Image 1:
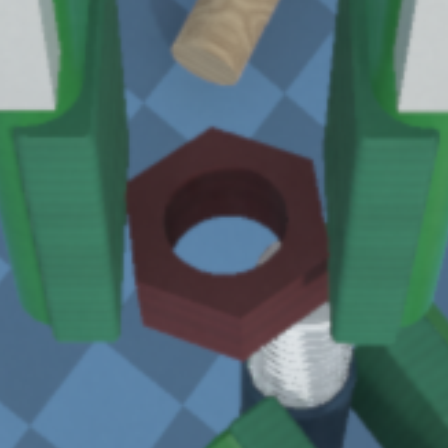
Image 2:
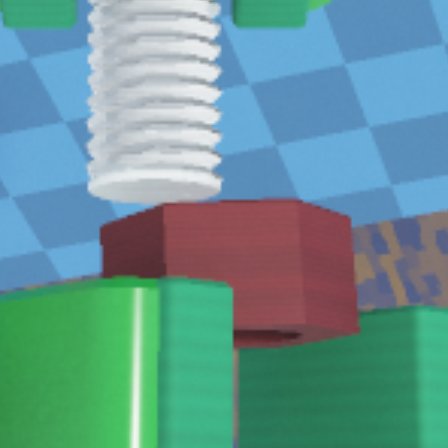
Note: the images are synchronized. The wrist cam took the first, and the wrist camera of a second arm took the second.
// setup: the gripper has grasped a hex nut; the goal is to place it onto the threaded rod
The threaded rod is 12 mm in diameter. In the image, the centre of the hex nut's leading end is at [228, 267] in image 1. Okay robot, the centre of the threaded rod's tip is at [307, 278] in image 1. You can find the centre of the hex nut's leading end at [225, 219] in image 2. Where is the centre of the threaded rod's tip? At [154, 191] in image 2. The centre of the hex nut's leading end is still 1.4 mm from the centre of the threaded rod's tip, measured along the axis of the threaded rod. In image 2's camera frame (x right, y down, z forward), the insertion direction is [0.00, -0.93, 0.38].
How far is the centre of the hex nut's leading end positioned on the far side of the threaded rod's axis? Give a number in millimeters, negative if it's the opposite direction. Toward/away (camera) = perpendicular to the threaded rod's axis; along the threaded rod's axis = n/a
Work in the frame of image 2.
5.6
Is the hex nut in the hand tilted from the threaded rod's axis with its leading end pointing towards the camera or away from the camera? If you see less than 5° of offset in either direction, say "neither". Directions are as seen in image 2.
neither
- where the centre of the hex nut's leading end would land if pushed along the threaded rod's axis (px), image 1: [228, 273]
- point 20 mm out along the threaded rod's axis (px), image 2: [154, 438]
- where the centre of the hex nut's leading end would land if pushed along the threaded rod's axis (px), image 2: [225, 204]
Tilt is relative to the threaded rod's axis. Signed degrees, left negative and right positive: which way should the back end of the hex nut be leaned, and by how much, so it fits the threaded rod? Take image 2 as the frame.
-2°
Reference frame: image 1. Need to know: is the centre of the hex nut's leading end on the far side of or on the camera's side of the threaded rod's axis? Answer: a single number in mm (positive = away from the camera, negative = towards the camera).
0.0
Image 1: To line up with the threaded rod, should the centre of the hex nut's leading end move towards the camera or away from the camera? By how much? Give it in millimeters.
0.0 mm
